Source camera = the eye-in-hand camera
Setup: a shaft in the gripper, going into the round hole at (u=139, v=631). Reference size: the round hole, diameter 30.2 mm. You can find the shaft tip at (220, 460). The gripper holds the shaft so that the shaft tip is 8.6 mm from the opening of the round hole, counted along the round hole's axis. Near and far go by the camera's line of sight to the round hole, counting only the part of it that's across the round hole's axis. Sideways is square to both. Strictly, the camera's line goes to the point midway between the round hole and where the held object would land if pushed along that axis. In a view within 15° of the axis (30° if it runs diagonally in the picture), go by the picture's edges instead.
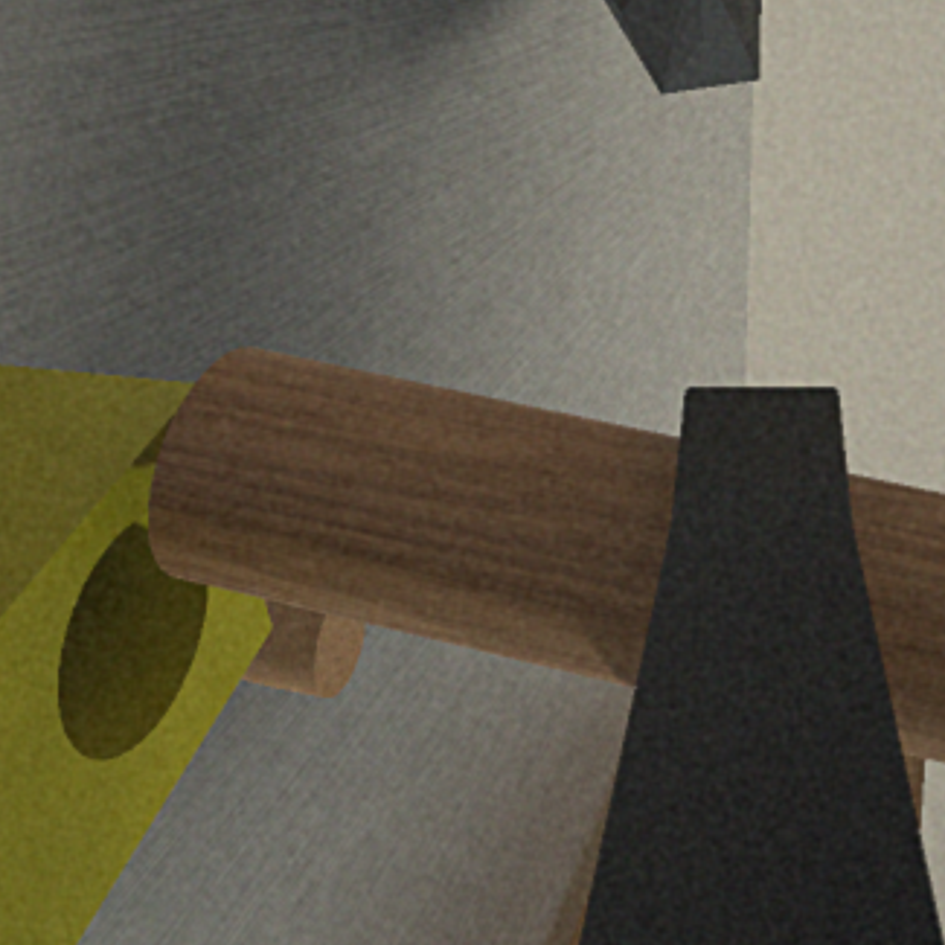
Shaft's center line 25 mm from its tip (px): (402, 501)
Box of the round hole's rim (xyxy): [57, 511, 208, 760]
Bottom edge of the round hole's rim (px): (106, 760)
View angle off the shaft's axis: 63 degrees
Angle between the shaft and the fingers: 79 degrees
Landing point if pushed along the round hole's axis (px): (159, 453)
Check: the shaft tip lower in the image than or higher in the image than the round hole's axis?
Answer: Higher
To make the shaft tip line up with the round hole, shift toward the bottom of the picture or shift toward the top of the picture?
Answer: Down
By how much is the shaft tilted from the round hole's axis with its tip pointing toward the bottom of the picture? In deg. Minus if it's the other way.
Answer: -6
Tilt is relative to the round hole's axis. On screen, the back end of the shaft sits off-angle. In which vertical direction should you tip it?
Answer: Up
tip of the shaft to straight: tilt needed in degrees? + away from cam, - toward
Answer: +3°
